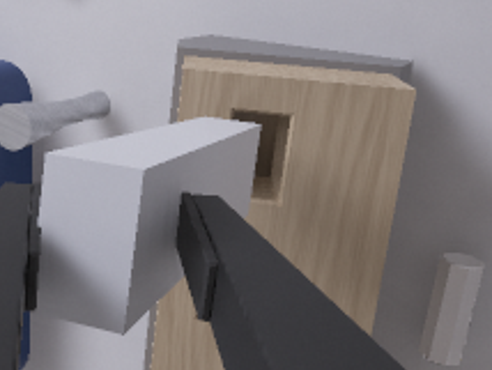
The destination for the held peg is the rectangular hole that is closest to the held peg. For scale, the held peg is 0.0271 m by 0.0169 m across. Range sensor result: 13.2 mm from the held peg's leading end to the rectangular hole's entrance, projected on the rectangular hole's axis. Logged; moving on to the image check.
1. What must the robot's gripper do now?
Swing the held peg's rear end 13.8 degrees right and 8.0 degrees toward the bottom of the picture, pivoting on its tip. Move the held peg 10 mm right and 1 mm toward the bottom of the picture. Then guide it straight in.
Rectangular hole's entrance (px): (256,157)
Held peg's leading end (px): (226,164)
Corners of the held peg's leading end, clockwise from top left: (204,116), (261,124), (248,213), (193,203)
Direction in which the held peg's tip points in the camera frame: [0.38, -0.09, 0.92]
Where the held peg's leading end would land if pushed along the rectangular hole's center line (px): (224,154)
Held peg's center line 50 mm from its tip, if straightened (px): (235,219)
